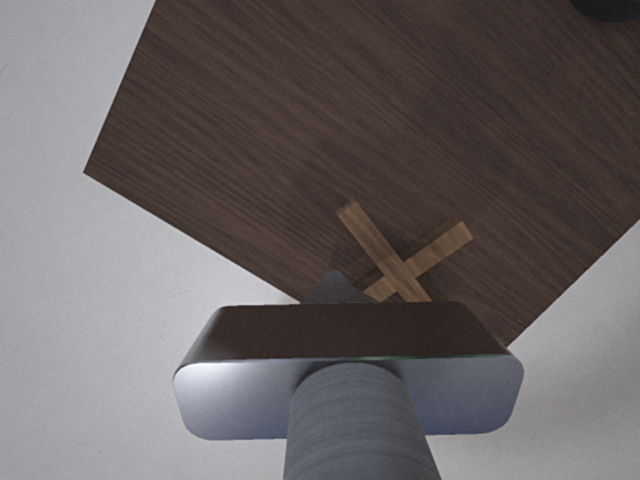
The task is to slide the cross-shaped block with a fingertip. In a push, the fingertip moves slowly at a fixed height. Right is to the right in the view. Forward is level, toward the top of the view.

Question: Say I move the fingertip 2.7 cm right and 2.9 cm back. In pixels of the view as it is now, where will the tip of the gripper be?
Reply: (367, 310)

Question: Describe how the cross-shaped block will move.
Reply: It slides, and turns counterclockwise by about 25° (seen from above).
